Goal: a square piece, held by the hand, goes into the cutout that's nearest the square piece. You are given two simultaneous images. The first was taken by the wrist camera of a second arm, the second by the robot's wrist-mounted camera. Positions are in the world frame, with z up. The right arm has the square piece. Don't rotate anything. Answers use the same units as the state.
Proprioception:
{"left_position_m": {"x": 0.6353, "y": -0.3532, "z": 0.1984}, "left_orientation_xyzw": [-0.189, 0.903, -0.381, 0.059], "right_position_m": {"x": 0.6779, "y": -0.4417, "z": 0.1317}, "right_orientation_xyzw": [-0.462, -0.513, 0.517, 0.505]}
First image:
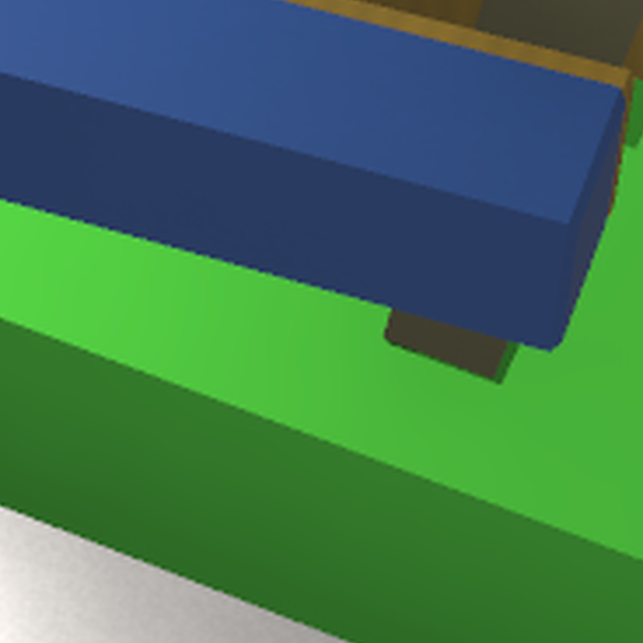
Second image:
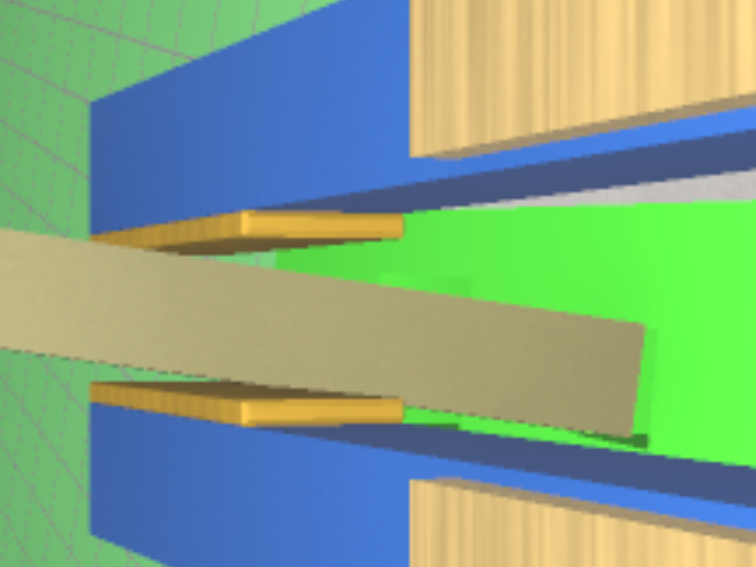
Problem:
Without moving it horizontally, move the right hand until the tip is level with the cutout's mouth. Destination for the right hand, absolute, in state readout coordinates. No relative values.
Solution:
{"x": 0.6779, "y": -0.4417, "z": 0.1304}
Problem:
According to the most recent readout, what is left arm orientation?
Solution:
[-0.189, 0.903, -0.381, 0.059]
